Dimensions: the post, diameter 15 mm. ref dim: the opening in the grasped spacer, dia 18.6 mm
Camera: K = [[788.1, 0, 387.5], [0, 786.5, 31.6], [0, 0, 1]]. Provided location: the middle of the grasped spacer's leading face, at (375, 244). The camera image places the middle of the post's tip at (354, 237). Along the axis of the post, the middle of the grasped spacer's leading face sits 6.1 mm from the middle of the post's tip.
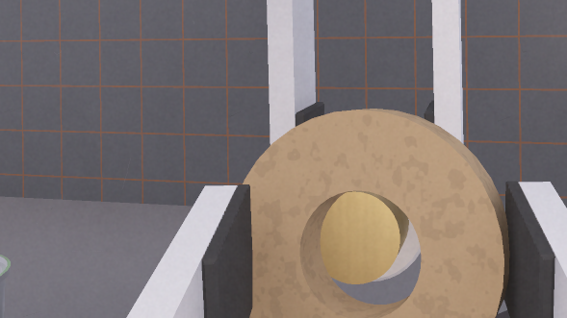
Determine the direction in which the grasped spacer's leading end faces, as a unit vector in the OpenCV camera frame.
[0.27, 0.07, 0.96]
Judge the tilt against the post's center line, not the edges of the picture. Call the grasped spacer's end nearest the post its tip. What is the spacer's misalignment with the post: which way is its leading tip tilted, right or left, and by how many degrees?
Right, 9.0 degrees
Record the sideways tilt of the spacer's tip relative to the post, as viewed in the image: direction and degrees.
Right, 9.0°
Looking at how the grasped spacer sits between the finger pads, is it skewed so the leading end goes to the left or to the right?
right
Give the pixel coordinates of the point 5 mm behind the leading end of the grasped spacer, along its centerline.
(366, 250)
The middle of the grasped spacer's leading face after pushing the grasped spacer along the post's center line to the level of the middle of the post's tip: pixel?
(380, 237)
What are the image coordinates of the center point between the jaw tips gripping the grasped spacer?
(378, 241)
